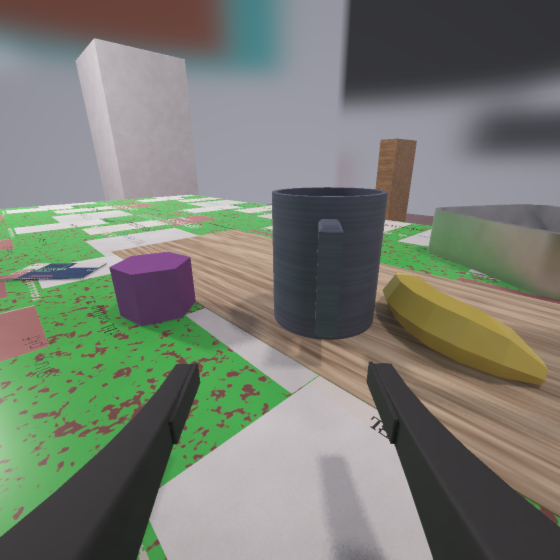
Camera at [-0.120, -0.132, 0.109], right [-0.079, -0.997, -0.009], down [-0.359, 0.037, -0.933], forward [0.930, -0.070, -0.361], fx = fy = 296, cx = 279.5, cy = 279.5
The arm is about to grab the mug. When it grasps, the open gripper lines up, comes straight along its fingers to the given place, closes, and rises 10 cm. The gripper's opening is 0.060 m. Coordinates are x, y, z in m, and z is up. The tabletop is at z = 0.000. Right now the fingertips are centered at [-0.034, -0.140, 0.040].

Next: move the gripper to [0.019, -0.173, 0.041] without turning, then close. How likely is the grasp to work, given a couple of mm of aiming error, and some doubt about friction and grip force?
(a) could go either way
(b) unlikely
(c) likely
a

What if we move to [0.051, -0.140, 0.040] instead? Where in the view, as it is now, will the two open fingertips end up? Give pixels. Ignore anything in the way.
[222, 284] and [319, 283]
